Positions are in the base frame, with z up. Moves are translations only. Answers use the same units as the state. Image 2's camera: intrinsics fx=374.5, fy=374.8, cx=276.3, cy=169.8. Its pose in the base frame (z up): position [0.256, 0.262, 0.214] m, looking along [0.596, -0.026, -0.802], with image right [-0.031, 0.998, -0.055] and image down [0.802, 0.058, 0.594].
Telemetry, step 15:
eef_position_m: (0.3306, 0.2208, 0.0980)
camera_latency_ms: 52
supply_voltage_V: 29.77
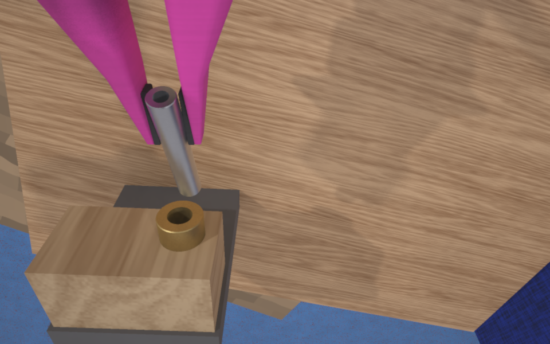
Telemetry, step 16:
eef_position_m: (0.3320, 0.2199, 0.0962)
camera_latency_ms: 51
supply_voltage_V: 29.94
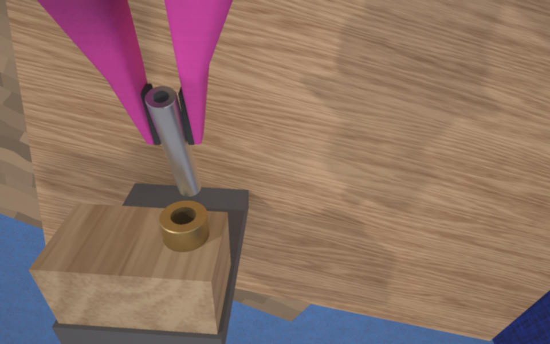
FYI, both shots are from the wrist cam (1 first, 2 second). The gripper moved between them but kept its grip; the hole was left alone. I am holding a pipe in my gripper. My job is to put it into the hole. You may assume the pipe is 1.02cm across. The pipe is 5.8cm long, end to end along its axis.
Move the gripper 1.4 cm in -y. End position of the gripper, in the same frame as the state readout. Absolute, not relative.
(0.3320, 0.2059, 0.0962)

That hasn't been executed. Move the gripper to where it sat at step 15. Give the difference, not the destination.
(-0.0014, 0.0009, 0.0018)
